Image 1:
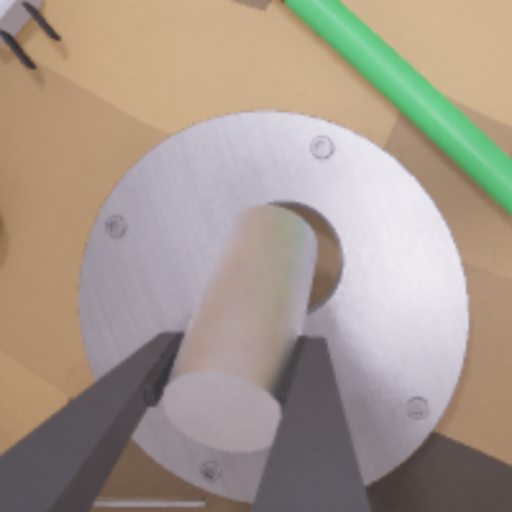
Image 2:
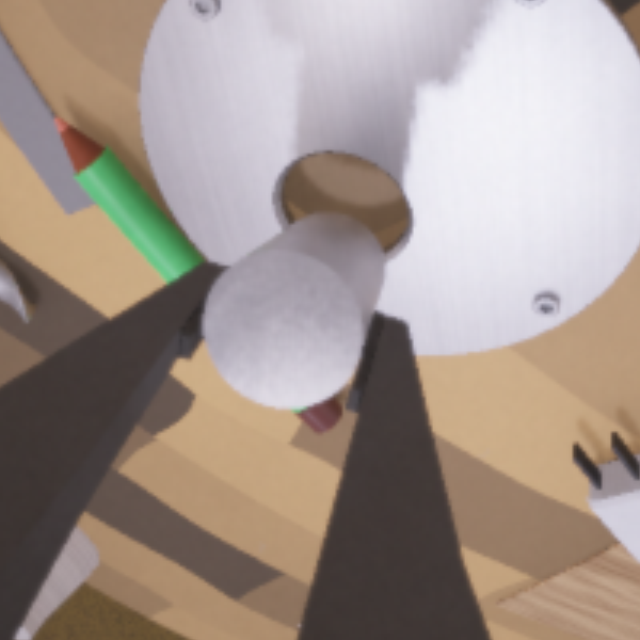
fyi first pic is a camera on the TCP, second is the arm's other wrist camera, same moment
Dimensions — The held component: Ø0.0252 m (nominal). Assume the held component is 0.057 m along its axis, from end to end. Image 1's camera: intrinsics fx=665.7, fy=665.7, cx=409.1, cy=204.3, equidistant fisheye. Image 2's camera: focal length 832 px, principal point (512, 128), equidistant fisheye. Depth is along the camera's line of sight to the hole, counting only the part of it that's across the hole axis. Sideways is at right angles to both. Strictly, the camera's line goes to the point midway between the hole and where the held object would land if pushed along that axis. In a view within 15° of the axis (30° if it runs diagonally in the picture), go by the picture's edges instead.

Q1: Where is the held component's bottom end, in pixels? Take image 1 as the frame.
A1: (270, 245)
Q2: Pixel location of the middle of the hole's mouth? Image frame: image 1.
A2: (285, 260)
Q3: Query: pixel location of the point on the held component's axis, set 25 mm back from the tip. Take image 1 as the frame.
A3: (252, 307)
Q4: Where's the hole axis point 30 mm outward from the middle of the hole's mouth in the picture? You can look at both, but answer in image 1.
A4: (262, 270)
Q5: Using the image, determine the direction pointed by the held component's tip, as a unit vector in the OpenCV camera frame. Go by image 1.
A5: [0.01, -0.54, 0.84]
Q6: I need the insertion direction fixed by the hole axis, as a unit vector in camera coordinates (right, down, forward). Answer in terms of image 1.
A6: [-0.01, 0.00, 1.00]
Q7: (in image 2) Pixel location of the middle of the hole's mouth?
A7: (341, 213)
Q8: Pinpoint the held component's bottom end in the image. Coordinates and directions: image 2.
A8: (329, 268)
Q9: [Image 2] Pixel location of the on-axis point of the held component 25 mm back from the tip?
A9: (312, 290)
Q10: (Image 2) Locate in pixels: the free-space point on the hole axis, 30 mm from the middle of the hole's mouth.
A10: (305, 301)
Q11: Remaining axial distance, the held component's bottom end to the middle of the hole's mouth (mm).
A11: 13.5 mm
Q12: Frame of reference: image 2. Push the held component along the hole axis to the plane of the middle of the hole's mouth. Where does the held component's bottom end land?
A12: (344, 231)
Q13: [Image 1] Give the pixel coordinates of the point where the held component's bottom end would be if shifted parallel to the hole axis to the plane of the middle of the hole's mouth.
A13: (280, 242)
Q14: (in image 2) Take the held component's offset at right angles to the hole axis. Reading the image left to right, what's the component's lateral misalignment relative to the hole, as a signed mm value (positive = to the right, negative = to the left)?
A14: +2.0 mm
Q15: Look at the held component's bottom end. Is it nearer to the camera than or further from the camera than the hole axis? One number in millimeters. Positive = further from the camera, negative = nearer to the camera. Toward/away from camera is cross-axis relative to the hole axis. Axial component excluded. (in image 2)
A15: 4.8
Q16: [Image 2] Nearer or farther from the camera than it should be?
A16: farther
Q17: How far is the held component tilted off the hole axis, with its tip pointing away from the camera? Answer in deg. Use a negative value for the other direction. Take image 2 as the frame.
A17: 32
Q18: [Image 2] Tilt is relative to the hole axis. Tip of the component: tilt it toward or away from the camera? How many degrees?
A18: Toward, 32°
